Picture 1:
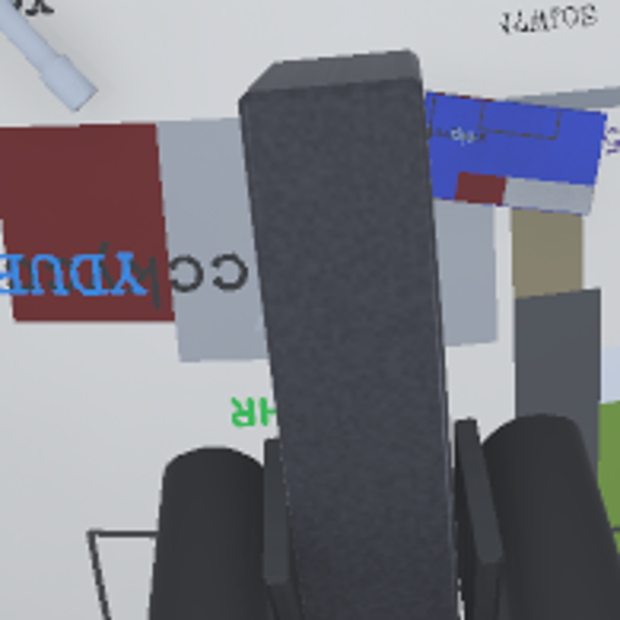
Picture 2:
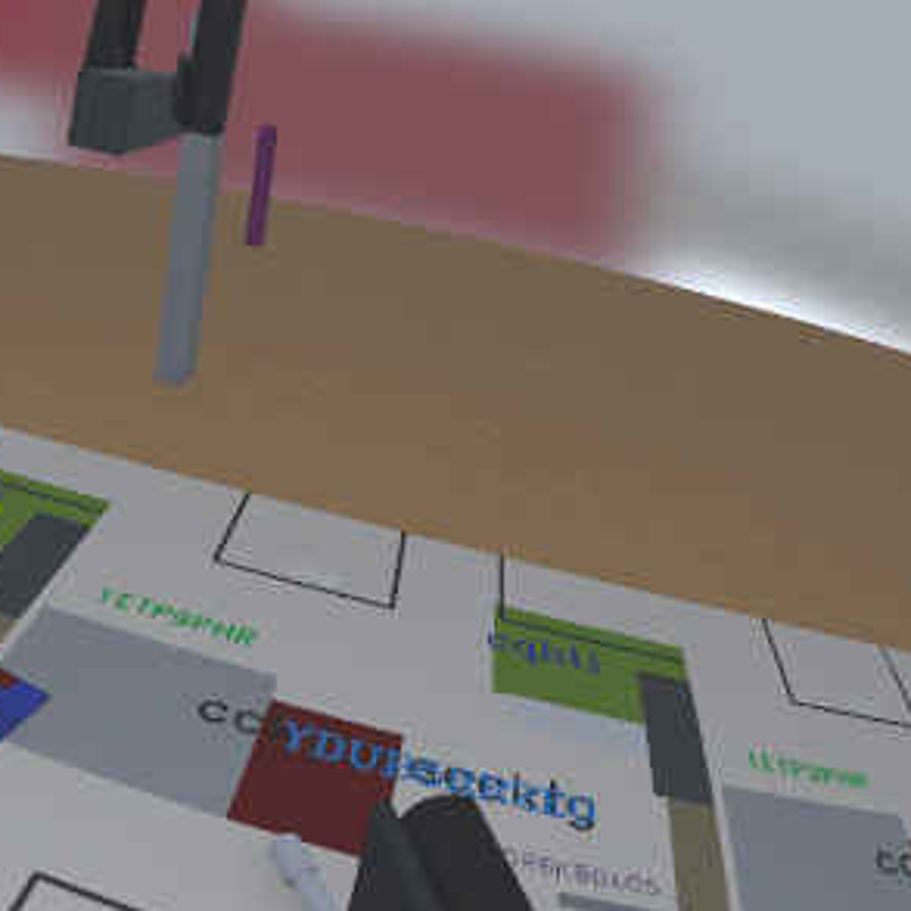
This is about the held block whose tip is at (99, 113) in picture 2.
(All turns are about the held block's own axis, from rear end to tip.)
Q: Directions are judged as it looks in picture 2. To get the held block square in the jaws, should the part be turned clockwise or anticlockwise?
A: Anticlockwise
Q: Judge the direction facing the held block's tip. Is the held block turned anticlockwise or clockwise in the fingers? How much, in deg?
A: Clockwise, 5 degrees
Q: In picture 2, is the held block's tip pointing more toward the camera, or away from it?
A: Toward
